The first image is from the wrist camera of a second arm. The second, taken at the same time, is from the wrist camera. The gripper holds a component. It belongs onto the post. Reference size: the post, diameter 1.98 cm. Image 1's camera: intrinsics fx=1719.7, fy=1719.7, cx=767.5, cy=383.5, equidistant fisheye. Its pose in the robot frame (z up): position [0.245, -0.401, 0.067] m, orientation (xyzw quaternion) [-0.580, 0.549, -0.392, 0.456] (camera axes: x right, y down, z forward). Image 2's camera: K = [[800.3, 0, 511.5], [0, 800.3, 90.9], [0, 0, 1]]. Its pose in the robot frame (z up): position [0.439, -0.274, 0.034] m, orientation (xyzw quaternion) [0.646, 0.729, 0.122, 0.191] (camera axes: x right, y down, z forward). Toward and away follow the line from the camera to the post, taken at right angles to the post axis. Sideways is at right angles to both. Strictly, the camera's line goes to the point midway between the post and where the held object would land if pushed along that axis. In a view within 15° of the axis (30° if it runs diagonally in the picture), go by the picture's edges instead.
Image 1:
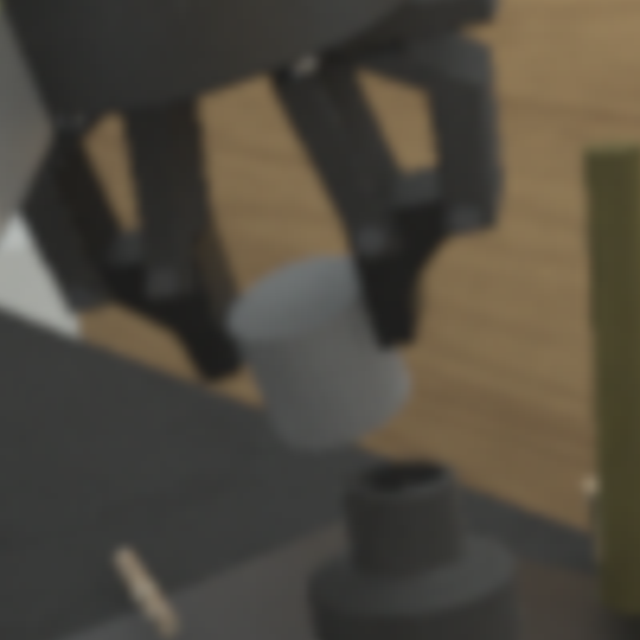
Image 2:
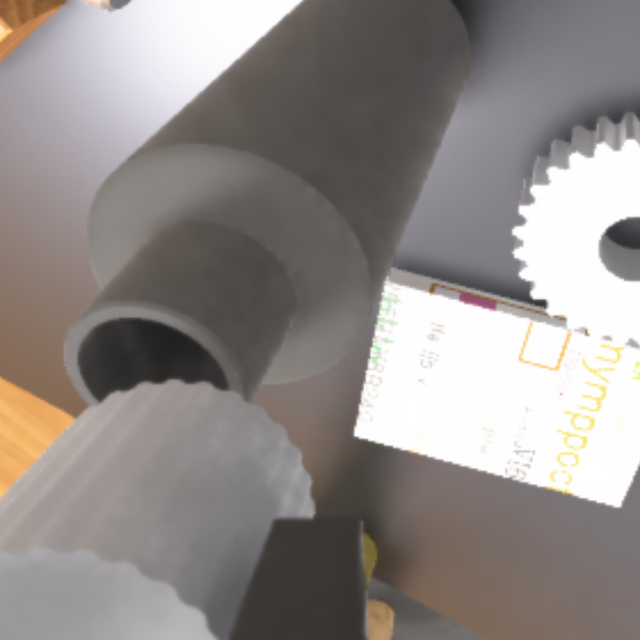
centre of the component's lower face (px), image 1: (342, 404)
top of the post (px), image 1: (398, 476)
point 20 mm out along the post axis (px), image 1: (385, 360)
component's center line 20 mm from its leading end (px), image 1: (301, 306)
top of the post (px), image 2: (153, 379)
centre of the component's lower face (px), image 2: (177, 508)
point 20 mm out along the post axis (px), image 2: (24, 565)
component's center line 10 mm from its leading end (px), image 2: (130, 590)
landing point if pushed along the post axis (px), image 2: (237, 401)
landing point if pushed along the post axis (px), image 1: (351, 474)
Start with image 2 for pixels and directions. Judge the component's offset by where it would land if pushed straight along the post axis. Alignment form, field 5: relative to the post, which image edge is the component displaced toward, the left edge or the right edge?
Right edge
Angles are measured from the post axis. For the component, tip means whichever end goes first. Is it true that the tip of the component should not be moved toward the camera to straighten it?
No
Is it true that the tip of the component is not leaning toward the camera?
Yes
